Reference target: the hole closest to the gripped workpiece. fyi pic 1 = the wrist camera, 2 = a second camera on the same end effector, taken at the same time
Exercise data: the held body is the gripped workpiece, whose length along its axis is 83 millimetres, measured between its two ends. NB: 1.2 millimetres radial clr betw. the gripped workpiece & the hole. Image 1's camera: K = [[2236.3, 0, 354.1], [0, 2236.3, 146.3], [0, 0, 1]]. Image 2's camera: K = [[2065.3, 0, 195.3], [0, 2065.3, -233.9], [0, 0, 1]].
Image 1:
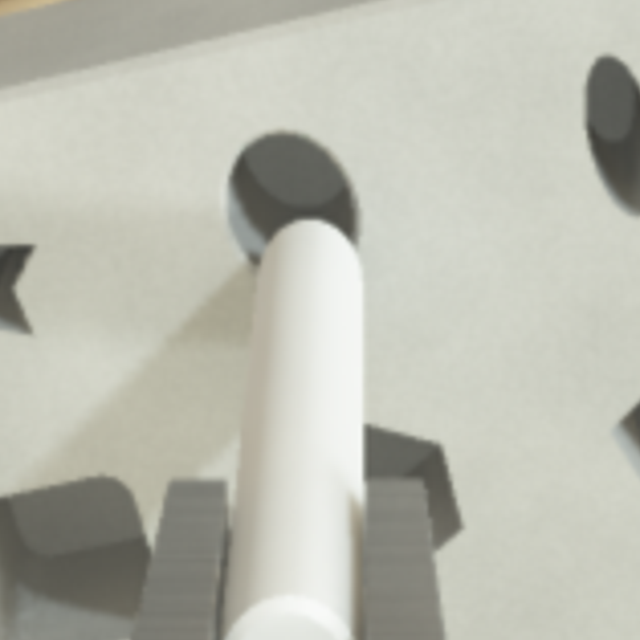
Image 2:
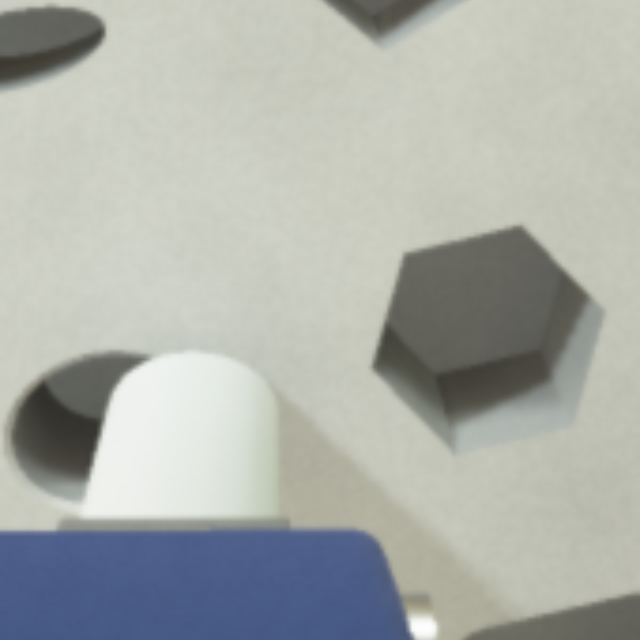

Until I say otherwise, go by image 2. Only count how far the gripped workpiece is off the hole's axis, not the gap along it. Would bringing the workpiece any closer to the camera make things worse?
Yes
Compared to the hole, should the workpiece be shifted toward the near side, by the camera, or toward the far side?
Toward the far side, 4 mm.
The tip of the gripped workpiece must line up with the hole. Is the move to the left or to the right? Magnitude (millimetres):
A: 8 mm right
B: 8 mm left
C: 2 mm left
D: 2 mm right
B
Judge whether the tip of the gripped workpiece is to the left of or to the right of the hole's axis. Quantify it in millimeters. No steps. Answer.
Right, 8 mm
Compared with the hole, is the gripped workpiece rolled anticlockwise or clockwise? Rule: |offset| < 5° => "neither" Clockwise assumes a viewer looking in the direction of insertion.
Clockwise
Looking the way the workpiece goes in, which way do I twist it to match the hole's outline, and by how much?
Counterclockwise, 14°
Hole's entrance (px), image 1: [290, 212]
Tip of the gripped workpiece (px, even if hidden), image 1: [309, 283]
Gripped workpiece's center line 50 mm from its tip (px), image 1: [299, 493]
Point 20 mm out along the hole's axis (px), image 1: [283, 280]
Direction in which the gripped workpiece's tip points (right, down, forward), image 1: [0.00, -0.34, 0.94]
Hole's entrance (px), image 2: [105, 432]
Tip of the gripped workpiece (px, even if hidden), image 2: [193, 411]
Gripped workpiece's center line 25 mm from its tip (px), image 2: [182, 502]
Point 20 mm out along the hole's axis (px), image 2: [85, 507]
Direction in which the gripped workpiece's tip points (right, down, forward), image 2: [0.04, 0.00, 1.00]
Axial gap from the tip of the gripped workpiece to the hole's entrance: 0 mm
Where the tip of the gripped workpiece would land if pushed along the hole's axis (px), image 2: [193, 410]
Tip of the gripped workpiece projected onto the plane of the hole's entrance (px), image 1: [309, 283]
